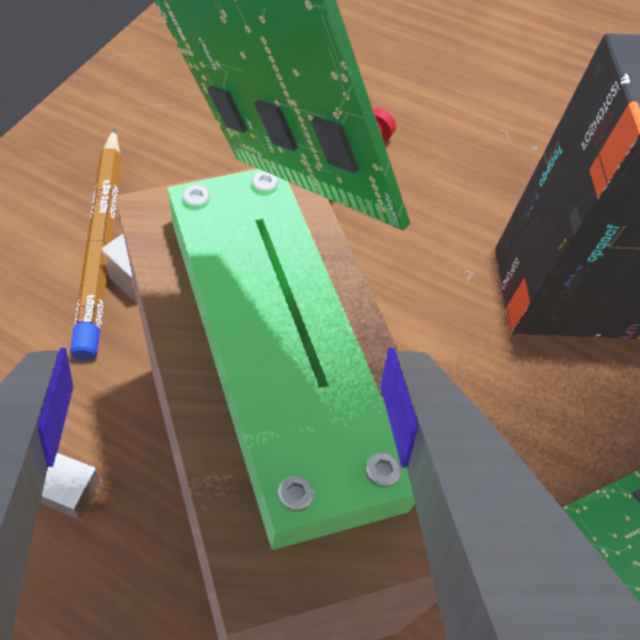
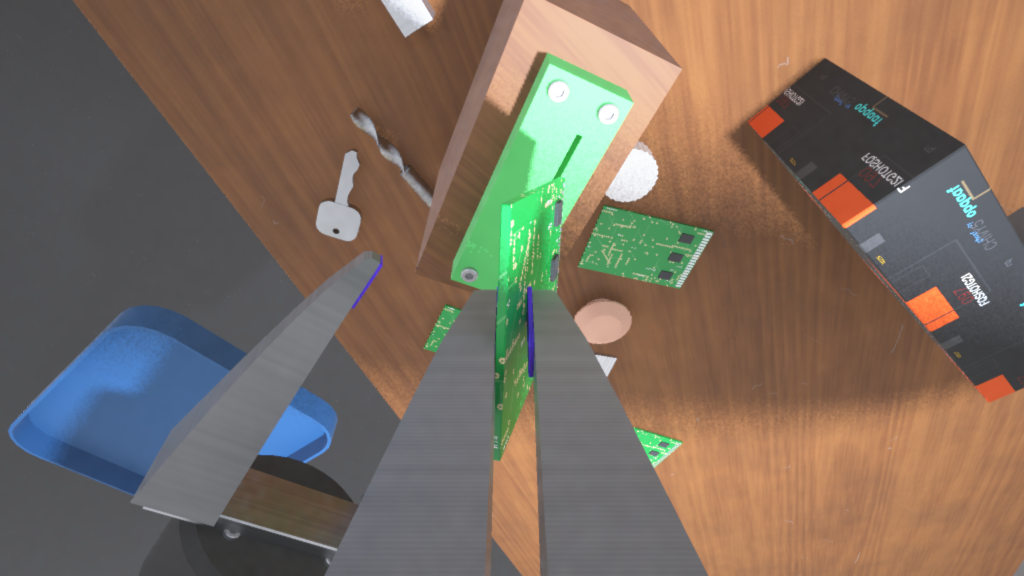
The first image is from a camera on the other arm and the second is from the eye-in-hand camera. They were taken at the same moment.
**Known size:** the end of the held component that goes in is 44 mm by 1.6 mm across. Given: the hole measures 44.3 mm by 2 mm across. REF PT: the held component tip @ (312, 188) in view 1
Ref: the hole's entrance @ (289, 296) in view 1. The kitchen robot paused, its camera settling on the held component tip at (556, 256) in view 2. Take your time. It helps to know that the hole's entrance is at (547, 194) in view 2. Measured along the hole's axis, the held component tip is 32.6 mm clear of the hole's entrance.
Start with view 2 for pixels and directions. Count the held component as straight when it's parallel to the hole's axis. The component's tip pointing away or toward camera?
away

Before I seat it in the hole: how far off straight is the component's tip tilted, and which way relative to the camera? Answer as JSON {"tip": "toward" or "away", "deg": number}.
{"tip": "away", "deg": 25}

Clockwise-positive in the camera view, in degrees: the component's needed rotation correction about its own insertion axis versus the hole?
24°

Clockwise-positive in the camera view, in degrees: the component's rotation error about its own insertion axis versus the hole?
-24°

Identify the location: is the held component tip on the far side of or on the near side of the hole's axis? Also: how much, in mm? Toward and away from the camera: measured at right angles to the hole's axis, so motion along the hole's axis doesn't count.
2 mm to the far side

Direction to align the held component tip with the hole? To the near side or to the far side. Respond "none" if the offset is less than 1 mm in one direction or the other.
Near side
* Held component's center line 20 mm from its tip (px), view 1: (266, 86)
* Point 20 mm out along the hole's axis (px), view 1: (296, 233)
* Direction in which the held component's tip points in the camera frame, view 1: [0.43, 0.60, 0.67]
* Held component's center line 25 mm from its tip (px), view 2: (542, 277)
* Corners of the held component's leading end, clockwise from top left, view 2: (559, 178), (565, 178), (554, 328), (549, 327)
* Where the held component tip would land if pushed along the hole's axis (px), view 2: (550, 198)
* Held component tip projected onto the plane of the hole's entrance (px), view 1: (297, 299)
